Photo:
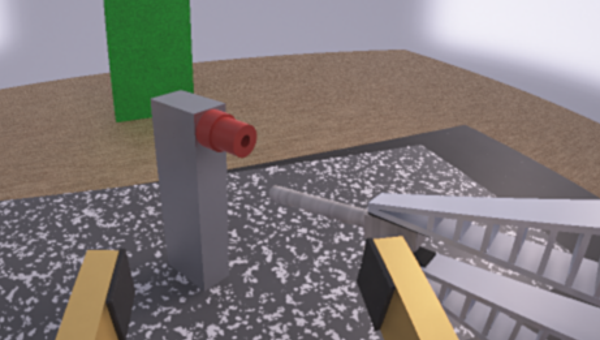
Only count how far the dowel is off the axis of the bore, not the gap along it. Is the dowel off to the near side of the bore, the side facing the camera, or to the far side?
near
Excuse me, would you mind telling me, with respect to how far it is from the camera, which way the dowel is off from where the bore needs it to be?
Too near the camera
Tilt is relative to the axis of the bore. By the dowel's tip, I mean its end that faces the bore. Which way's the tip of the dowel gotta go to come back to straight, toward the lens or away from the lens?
Toward
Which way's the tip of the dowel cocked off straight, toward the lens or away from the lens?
Away
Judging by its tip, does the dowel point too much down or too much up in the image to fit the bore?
down
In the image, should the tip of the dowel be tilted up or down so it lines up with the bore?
up
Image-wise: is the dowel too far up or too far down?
Too far down
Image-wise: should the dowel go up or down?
Up
